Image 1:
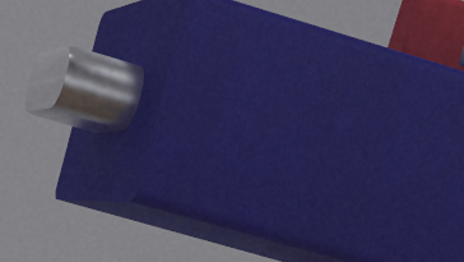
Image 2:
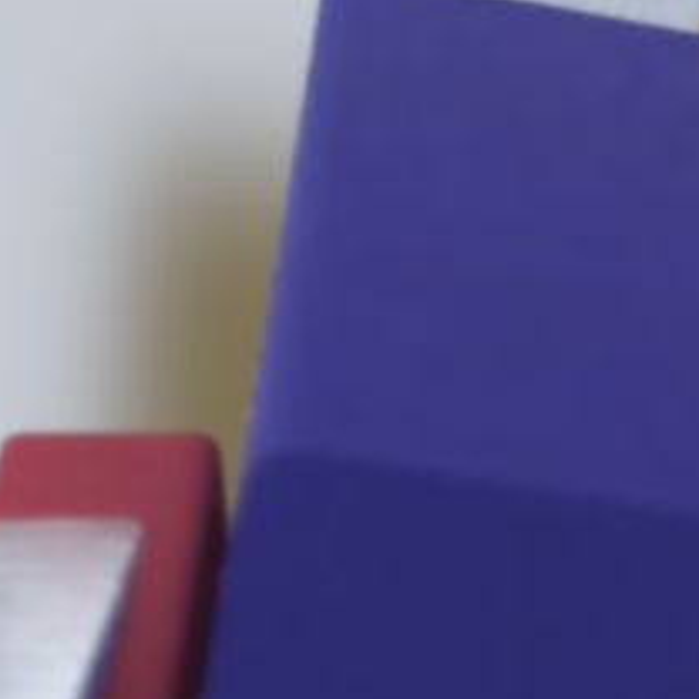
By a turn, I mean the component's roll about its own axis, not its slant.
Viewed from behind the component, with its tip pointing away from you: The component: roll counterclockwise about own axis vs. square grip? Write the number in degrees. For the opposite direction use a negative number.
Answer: -12.0

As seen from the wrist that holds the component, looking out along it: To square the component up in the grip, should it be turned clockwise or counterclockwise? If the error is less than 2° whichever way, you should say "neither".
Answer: Counterclockwise

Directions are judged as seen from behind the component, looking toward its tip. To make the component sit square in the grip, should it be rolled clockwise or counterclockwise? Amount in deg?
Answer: Counterclockwise, 12.0°
